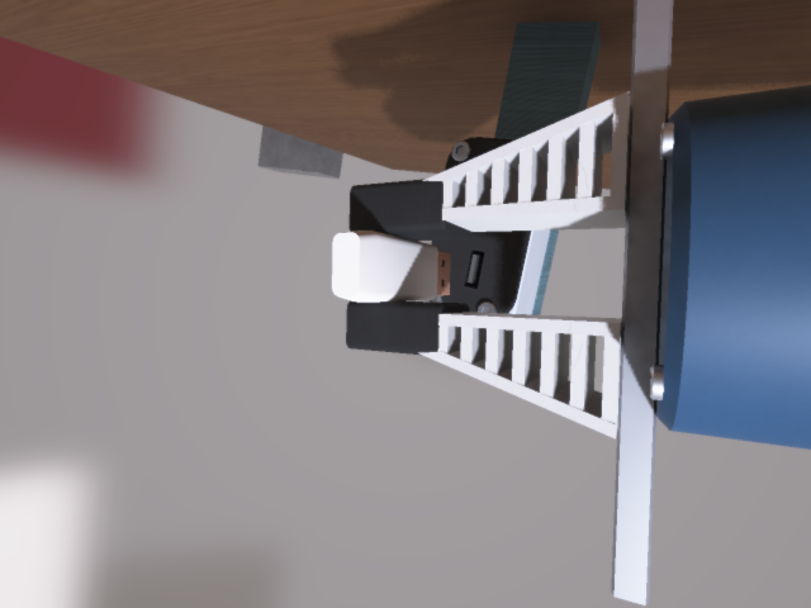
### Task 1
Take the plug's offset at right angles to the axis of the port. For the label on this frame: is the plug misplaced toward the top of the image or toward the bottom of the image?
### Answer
Bottom
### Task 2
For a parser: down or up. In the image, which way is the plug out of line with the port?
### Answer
down
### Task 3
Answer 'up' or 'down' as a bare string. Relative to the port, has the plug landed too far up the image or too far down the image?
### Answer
down
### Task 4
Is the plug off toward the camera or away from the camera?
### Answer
away from the camera
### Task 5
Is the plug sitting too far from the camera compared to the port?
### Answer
Yes
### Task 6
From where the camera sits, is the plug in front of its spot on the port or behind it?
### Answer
behind
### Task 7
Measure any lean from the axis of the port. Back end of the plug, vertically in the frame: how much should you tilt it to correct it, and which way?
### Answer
3°, down
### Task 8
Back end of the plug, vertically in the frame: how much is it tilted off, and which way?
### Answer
3°, up
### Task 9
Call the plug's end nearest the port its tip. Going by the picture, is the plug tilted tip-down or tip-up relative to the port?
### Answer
tip-down
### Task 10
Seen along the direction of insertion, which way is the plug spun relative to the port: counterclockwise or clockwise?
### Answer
It's spun counterclockwise.
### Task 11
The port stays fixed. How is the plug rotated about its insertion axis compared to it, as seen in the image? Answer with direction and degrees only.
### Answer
counterclockwise 11 degrees
